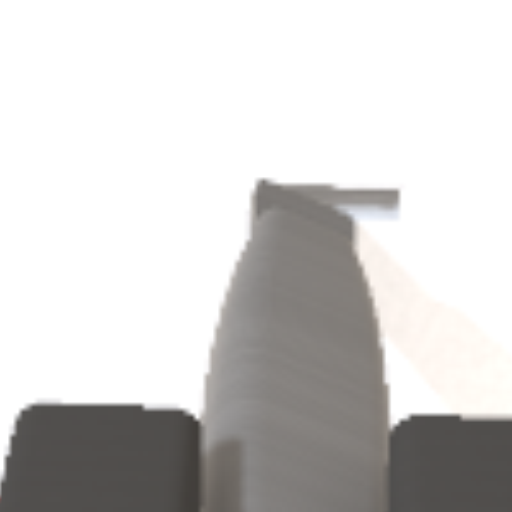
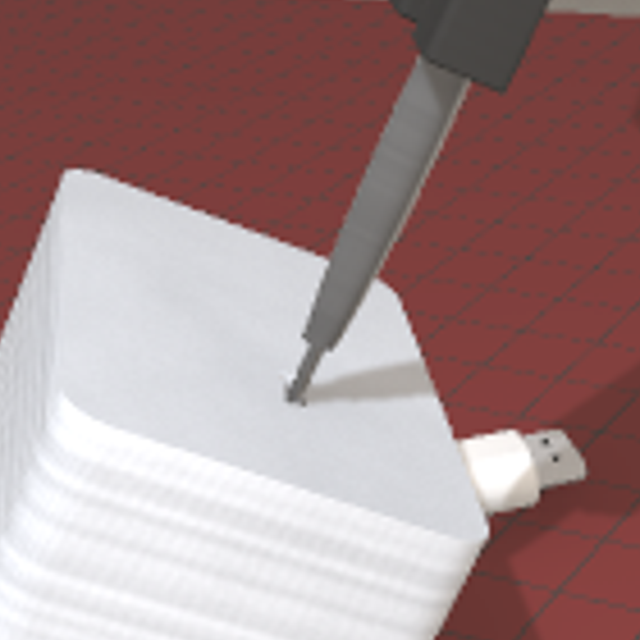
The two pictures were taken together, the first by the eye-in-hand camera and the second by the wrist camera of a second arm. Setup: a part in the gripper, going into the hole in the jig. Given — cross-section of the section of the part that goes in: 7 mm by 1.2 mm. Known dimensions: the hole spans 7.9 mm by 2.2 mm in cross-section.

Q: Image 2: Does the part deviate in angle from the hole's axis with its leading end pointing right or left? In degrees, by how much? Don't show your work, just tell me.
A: 0°
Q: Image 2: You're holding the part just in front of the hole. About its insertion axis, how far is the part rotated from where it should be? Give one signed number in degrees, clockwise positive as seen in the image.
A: +22°
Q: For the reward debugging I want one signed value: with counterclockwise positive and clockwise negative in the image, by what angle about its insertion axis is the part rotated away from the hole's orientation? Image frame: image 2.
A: -22°
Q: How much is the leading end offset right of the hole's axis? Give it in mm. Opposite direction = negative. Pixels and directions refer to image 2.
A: 0.5
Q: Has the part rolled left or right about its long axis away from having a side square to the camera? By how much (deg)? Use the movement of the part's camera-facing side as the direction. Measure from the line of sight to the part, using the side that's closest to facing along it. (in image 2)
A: Unclear from this view: probably between 38° left and 0°. I'd look again from closer, or from another side.
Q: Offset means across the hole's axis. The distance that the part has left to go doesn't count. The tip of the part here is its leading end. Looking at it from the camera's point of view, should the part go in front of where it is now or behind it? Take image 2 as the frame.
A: behind
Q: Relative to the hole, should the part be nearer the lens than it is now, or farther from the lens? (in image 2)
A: Farther
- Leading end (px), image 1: [303, 202]
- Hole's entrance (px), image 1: [339, 205]
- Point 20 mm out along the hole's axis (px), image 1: [338, 325]
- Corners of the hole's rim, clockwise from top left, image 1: [279, 188], [399, 192], [398, 222], [278, 218]
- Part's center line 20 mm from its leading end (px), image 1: [299, 322]
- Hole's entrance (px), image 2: [293, 388]
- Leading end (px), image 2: [295, 395]
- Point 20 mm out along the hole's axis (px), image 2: [358, 247]
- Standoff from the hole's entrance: 0.2 mm
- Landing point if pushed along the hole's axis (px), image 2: [294, 396]
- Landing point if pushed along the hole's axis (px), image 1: [303, 201]
